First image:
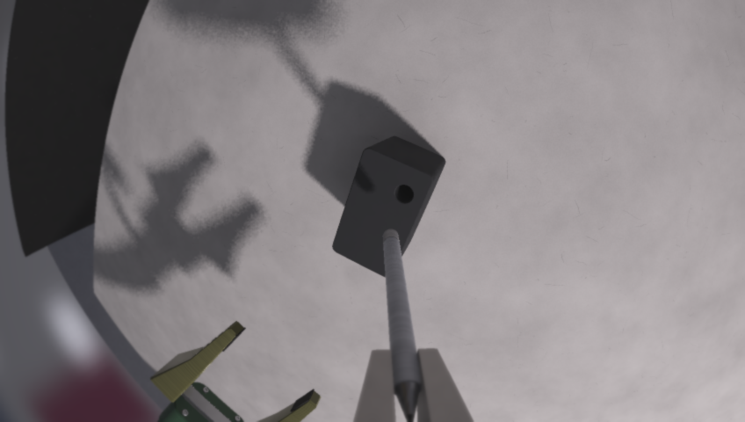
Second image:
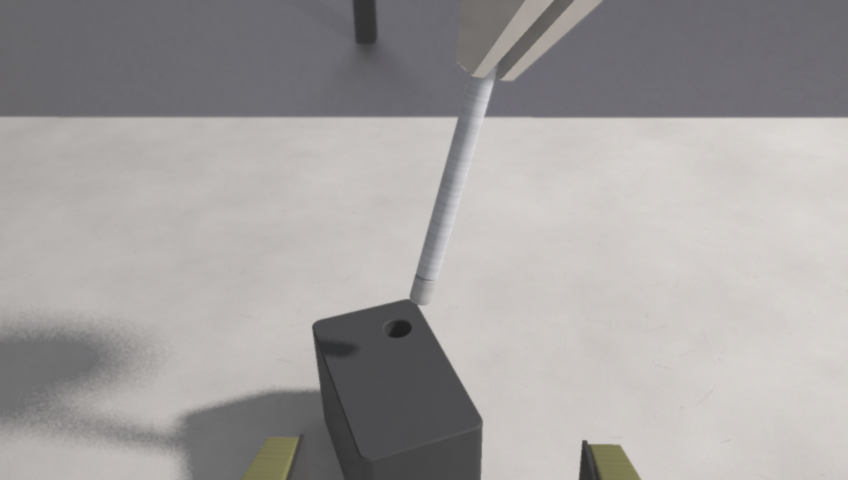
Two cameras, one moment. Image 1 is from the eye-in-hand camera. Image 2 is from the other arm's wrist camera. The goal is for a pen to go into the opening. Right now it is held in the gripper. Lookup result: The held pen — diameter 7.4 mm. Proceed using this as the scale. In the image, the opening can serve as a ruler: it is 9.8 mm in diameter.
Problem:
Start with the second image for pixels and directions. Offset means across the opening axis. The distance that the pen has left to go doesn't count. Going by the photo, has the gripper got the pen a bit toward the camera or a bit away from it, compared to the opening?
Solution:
A bit toward the camera, 11.7 mm.

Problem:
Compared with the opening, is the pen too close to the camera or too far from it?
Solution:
Too close

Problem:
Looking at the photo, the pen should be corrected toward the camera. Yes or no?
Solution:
No

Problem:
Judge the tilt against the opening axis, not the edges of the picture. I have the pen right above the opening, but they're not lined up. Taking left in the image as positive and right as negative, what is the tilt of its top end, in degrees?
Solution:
-16°

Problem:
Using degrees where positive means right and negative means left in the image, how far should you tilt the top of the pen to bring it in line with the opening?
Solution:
-16°

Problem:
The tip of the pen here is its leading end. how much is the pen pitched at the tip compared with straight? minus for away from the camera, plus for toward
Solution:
+12°

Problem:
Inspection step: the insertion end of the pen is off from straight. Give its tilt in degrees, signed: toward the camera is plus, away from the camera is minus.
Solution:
12°

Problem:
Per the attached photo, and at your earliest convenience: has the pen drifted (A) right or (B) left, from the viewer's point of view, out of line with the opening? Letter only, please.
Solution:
A
